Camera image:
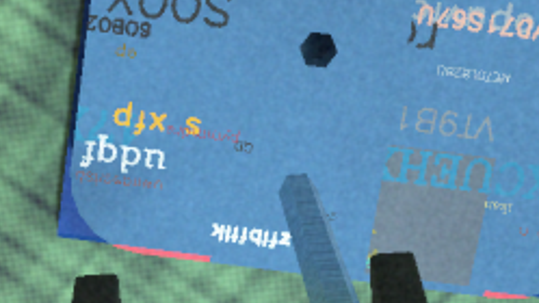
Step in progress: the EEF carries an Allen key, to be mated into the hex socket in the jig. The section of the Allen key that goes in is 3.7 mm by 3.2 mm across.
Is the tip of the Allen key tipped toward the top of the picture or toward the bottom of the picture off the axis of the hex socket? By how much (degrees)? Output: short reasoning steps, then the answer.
Tip at [297, 189]
30 mm back along its center line: [330, 290]
If it were straight, that would be at [330, 297]
The difference has a component of 7.4 px toward the top of the picture
At about 12.16 px/mm, that's 7.4 / 12.16 = 0.6 mm
Its rear end leans asin(0.6 / 30) = 1° that way, so its tip points toward the bottom of the picture
Answer: Down, 1°

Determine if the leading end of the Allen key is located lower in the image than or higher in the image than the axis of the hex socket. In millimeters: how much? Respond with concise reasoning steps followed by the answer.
Tip at [297, 189], hex socket at [318, 49]
Gap along the axis ≈ 23.1 mm
Pushed straight in, it lands at [279, 129]
Its miss has a component of 79.9 px toward the bottom of the picture
Scale that way ≈ 9.3 px/mm
Offset = 79.9 / 9.3 = 8.6 mm
Answer: Lower, 8.6 mm

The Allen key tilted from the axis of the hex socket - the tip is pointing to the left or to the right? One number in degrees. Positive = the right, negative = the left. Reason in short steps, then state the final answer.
Tip at [297, 189]
30 mm back along its center line: [330, 290]
If it were straight, that would be at [330, 297]
The difference has a component of 0.0 px to the right
At about 12.9 px/mm, that's 0.0 / 12.9 = 0.0 mm
Its rear end leans asin(0.0 / 30) = 0° that way
Answer: 0

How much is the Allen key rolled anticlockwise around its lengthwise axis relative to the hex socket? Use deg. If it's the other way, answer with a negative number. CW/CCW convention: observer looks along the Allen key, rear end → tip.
13

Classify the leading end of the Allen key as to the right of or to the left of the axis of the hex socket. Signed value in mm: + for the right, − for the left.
-3.9

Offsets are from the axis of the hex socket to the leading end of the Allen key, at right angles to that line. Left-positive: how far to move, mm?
-3.9 mm
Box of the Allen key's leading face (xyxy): [279, 172, 315, 206]
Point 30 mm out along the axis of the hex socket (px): [351, 117]
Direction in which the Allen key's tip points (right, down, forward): [0.00, -0.34, 0.94]
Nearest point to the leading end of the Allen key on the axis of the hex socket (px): [342, 100]
